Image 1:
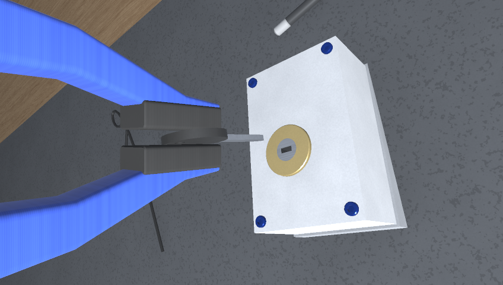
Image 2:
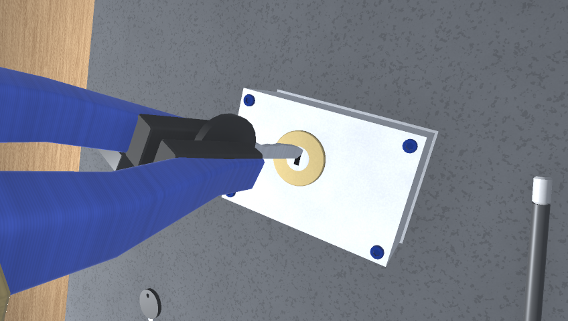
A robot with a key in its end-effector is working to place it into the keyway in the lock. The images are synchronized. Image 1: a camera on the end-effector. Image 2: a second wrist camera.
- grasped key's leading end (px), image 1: [262, 138]
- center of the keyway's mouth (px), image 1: [286, 149]
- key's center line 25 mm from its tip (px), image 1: [229, 138]
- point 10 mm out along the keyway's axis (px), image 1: [275, 145]
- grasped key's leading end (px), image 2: [300, 151]
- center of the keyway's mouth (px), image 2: [297, 158]
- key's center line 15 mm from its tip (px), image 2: [279, 150]
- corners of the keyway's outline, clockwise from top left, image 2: [296, 151], [301, 153], [298, 165], [293, 164]
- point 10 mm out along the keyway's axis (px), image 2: [288, 160]
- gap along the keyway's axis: 11.9 mm
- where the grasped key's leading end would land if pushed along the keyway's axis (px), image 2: [310, 148]
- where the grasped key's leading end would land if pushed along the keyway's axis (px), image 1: [275, 143]

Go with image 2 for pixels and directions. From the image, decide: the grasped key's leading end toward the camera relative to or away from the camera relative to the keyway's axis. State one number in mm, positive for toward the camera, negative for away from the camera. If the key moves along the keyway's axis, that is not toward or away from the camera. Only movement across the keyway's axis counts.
8.0

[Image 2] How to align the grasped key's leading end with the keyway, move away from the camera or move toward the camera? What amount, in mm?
8.0 mm away

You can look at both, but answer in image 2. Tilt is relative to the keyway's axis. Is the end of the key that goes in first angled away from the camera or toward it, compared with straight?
toward

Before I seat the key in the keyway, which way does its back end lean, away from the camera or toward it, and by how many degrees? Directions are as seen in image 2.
Away from the camera, by 11.3 degrees.

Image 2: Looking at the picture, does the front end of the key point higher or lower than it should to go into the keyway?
lower

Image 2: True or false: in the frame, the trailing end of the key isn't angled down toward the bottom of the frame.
True

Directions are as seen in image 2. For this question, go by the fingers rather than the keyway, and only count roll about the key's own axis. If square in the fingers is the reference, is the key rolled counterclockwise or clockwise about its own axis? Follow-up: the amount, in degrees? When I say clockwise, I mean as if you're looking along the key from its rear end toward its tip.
10.6 degrees counterclockwise

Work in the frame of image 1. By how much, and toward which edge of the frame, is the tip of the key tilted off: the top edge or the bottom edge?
12.4° toward the top edge

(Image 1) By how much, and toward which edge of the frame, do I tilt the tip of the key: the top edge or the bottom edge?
12.4° toward the bottom edge
